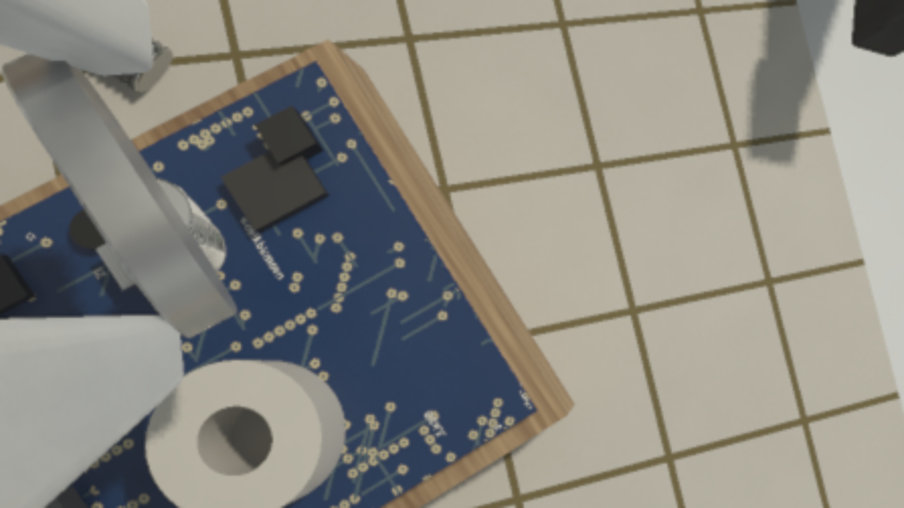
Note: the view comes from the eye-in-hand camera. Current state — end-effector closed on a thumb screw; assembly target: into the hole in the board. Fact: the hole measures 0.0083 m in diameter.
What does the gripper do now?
Tilt the thumb screw's back end 6 degrees to the left and 4 degrees toward the bottom of the picture, pivoting on its tip. Shift the thumb screw 4.8 mm to the right and 22.2 mm toward the bottom of the picture. Then guide it straight in.
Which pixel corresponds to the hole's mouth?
[235, 440]
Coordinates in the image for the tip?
[189, 251]
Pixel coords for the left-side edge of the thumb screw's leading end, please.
[151, 250]
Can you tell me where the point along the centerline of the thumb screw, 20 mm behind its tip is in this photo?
[151, 217]
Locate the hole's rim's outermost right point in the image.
[272, 440]
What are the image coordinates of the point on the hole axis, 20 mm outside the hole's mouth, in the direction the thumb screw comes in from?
[180, 454]
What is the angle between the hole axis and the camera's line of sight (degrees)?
15
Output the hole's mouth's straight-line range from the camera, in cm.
15.1 cm
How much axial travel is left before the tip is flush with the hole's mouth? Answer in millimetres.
Hard to tell when looking along the axis: roughly 0 to 9 mm. A side view would settle it.
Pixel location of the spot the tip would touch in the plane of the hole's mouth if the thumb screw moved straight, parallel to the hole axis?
[196, 254]
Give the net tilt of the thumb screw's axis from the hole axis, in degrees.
8
